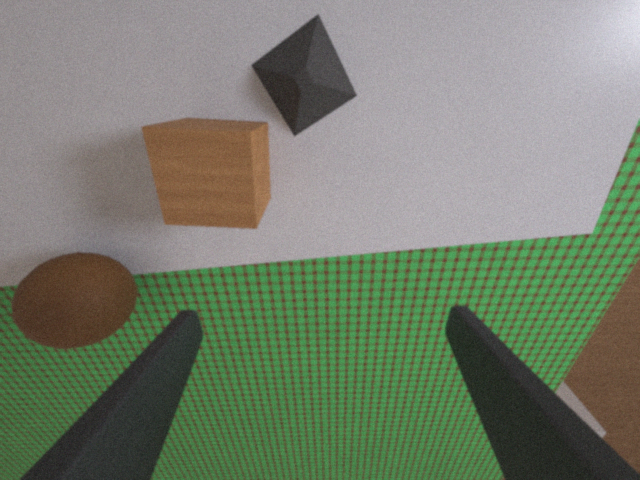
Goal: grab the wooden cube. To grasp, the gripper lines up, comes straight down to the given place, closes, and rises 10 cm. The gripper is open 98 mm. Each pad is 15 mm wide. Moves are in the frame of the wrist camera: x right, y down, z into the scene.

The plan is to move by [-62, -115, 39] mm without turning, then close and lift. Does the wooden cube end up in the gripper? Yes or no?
No
